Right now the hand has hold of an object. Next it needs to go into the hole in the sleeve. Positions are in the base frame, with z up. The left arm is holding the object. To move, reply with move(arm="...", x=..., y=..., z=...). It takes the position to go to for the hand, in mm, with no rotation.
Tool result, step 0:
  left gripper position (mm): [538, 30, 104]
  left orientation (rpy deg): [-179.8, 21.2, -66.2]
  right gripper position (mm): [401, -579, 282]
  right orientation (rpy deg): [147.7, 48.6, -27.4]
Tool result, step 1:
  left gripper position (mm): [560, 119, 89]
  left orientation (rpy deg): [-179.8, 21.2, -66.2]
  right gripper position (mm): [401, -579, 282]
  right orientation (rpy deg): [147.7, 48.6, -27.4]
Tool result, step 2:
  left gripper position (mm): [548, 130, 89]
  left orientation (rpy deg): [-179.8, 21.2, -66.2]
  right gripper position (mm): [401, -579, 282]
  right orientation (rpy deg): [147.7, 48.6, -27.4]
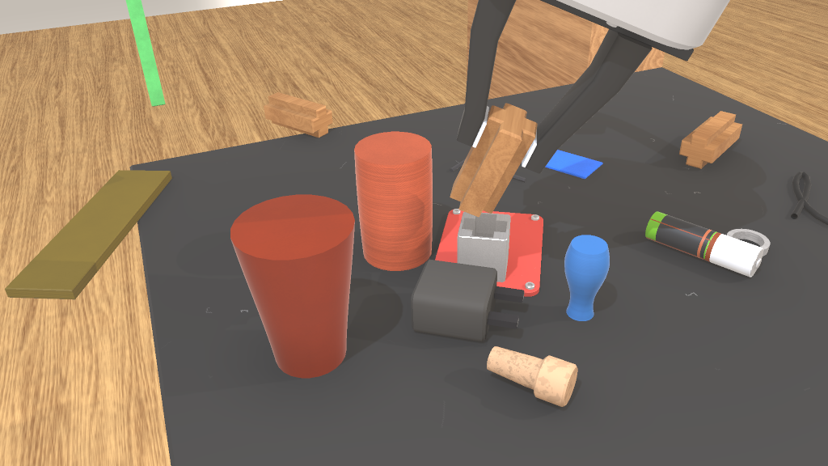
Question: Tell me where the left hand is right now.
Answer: [548, 130, 89]

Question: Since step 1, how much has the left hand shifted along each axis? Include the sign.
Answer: [-12, 11, 0]

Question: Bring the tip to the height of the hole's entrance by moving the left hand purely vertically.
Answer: move(arm="left", x=548, y=130, z=70)

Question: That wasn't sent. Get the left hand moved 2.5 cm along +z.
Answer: move(arm="left", x=548, y=130, z=114)
